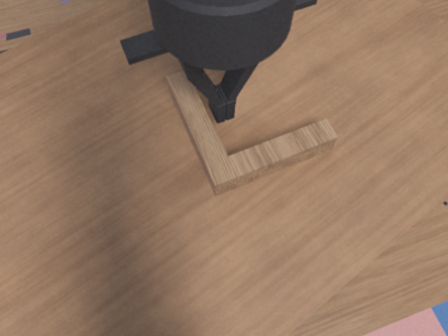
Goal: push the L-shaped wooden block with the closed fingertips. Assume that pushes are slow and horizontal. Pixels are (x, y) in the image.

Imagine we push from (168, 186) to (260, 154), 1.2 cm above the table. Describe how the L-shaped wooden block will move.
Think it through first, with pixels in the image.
In the image, it goes mostly right.
The center of mass is at (235, 140).
The push's line passes below the center of mass.
Pushing right, below the center of mass, turns it counterclockwise.
Answer: It slides, and turns counterclockwise by about 25° (seen from above).
